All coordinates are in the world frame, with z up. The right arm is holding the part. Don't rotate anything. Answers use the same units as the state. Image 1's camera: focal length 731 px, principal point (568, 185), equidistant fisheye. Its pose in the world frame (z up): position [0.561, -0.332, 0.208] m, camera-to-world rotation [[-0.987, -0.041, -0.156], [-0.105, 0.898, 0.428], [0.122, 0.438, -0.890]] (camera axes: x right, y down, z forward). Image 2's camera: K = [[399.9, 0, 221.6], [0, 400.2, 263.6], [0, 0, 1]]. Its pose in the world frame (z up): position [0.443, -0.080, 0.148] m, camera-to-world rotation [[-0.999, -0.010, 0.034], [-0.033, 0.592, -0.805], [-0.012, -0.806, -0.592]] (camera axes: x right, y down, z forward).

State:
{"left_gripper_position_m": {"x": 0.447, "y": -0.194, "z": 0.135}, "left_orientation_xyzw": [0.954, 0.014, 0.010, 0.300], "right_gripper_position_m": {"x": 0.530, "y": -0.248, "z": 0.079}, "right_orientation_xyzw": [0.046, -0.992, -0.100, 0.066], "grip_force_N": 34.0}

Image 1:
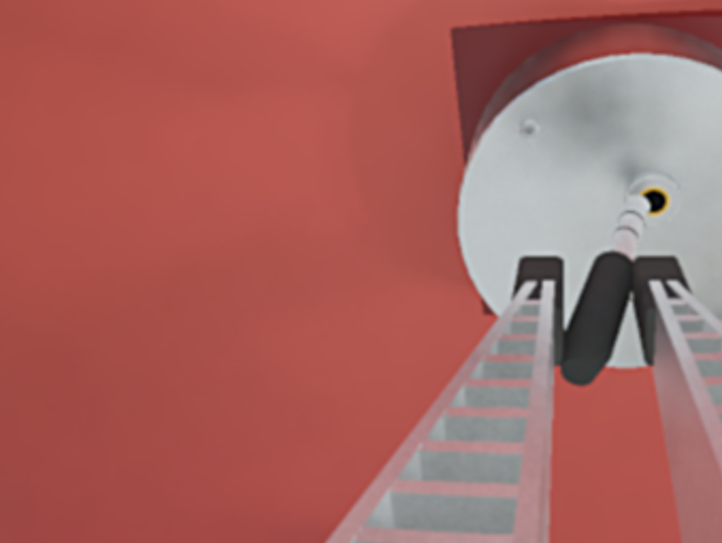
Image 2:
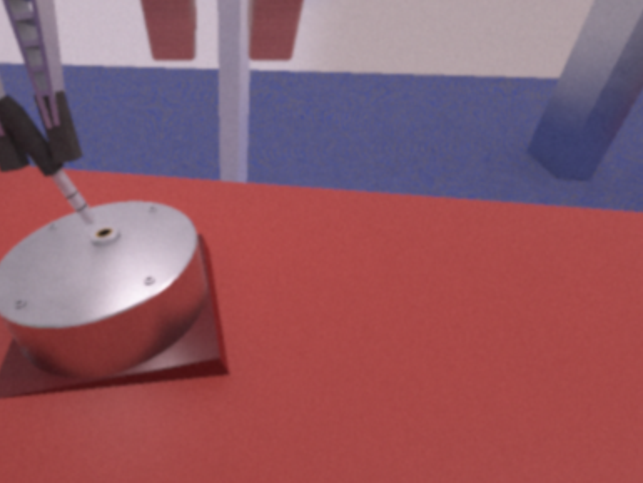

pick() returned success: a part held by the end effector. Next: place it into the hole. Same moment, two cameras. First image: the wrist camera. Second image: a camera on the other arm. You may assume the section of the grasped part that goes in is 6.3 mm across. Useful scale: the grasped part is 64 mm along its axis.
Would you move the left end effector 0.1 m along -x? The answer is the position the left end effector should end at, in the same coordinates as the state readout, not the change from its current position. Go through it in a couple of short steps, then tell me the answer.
Now at {"x": 0.447, "y": -0.194, "z": 0.135}
Move by {"x": -0.100, "y": 0.000, "z": 0.000}
x: 0.447 - 0.100 = 0.347
y: -0.194 + 0.000 = -0.194
z: 0.135 + 0.000 = 0.135
Answer: {"x": 0.347, "y": -0.194, "z": 0.135}
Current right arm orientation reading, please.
[0.046, -0.992, -0.100, 0.066]
